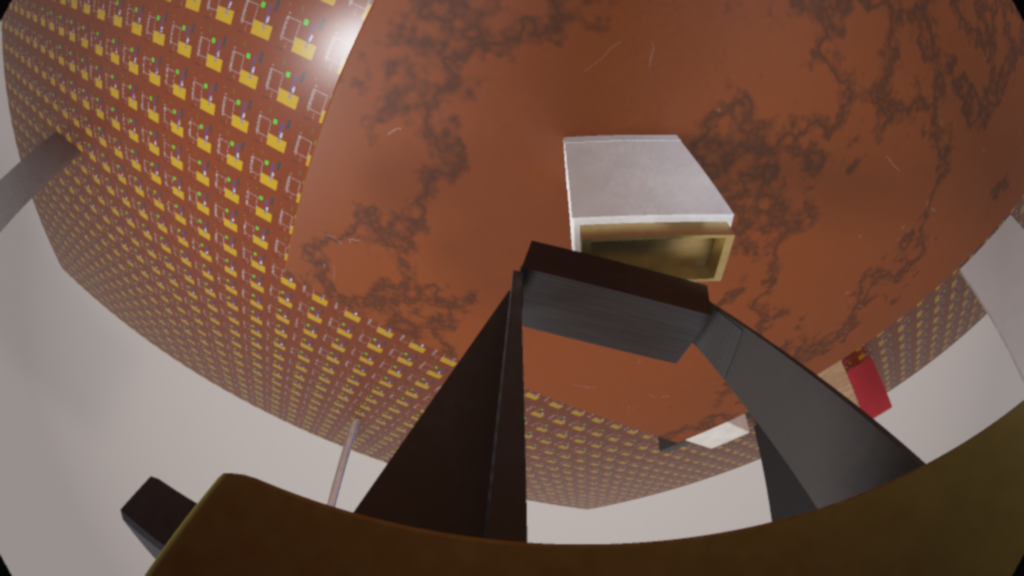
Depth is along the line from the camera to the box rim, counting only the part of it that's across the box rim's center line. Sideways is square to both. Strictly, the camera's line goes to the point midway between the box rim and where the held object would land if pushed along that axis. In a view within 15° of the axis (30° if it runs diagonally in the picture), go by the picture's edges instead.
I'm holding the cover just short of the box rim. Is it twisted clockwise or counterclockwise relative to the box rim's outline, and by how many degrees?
Clockwise, 12 degrees.
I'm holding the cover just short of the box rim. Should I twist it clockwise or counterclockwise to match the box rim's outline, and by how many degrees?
Counterclockwise, 12 degrees.
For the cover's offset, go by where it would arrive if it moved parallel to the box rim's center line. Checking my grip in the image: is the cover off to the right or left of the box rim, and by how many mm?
Left, 19 mm
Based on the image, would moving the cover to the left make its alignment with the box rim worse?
Yes
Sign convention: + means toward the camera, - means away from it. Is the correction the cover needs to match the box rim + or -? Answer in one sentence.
The correction is +.
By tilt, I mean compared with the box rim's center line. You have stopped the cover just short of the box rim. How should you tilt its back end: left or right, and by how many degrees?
Right, 10°
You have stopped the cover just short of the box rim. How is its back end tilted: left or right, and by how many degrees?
Left, 10°
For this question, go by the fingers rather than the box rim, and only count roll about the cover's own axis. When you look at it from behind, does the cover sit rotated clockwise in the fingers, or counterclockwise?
counterclockwise
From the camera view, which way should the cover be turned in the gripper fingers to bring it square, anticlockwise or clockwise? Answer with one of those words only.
clockwise
